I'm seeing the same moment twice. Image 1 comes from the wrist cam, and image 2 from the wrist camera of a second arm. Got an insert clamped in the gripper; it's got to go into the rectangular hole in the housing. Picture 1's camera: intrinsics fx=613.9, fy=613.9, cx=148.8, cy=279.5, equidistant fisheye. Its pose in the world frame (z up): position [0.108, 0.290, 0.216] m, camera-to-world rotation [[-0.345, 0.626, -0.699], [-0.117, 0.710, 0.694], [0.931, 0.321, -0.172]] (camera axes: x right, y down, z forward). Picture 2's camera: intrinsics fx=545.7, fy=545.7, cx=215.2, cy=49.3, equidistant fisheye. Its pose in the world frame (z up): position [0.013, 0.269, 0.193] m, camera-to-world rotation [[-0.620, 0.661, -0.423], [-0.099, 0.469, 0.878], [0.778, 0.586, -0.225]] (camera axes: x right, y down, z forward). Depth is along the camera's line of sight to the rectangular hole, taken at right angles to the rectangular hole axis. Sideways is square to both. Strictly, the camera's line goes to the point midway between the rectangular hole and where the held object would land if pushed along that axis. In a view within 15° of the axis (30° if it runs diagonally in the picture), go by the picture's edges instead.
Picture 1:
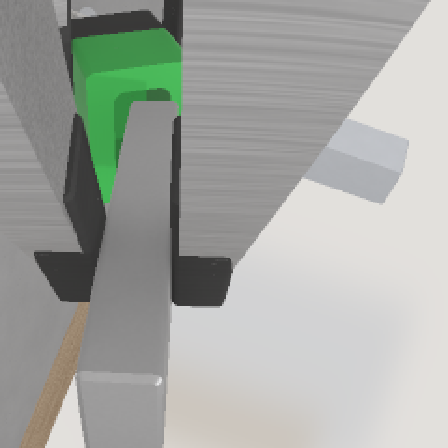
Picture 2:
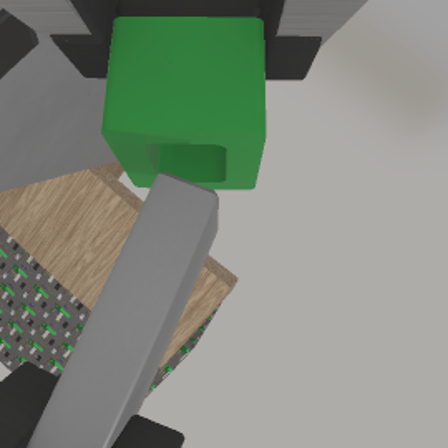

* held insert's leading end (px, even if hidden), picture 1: (154, 143)
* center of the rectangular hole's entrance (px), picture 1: (142, 136)
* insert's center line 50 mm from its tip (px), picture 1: (138, 289)
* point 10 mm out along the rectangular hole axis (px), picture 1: (155, 159)
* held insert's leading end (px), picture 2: (191, 201)
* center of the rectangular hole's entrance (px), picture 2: (189, 165)
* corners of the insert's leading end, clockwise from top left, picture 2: (163, 171), (216, 191), (215, 226), (171, 209)
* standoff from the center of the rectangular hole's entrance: 7 mm
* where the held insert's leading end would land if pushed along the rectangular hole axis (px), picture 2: (193, 161)
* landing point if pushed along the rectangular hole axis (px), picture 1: (145, 127)
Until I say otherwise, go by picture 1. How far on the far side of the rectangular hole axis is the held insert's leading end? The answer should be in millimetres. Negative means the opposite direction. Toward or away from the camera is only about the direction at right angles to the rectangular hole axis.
-2
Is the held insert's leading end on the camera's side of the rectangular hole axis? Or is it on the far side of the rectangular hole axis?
camera's side
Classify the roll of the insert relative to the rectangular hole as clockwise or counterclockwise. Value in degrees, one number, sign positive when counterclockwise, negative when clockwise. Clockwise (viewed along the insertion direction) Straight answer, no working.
0
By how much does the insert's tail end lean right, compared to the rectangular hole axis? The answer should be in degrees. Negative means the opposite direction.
-16
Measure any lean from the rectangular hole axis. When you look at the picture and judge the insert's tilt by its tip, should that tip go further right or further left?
The tip should go further left.
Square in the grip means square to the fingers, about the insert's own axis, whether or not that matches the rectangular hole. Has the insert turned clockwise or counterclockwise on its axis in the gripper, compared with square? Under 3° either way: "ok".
ok
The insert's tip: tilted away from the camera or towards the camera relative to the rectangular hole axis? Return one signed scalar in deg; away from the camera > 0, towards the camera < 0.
15
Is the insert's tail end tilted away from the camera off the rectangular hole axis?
no
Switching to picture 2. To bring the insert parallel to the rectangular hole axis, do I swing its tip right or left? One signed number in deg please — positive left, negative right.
21
